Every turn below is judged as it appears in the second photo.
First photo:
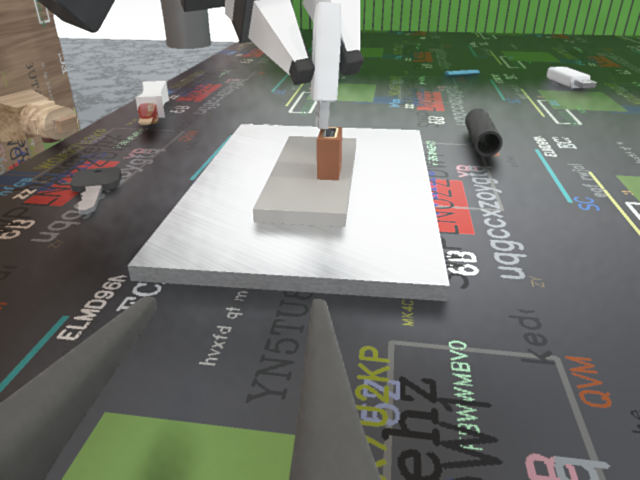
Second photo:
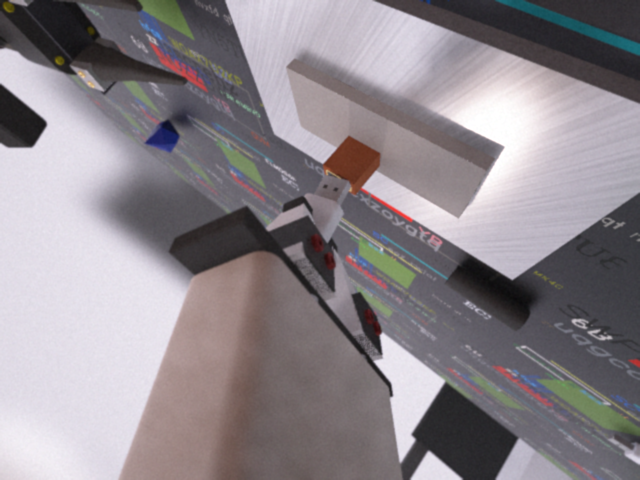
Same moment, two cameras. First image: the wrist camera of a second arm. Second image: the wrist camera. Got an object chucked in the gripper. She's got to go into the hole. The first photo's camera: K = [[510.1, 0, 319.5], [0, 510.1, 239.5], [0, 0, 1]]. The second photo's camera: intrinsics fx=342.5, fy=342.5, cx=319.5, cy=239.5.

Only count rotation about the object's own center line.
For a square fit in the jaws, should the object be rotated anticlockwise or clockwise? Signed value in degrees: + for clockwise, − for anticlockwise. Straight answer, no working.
-18
